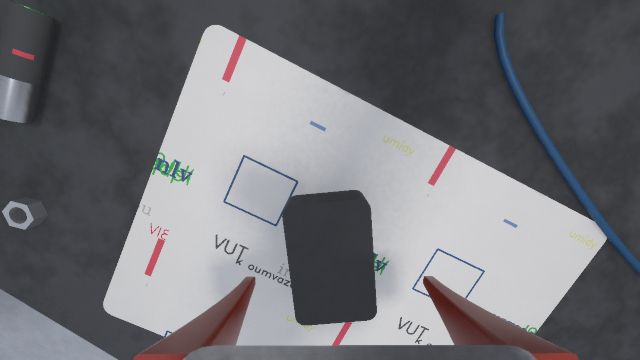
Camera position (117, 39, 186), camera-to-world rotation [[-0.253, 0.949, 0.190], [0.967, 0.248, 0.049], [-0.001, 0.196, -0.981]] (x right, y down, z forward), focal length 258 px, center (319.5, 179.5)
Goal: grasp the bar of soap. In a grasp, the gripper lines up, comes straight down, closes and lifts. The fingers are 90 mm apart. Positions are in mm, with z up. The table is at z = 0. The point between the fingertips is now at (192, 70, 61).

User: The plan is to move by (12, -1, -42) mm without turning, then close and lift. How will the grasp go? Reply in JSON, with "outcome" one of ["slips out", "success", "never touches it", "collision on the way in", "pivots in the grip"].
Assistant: {"outcome": "success"}

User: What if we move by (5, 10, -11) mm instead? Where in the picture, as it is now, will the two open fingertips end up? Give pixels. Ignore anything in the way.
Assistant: (274, 280) and (428, 280)

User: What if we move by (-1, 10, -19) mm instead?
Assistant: (279, 263) and (426, 263)
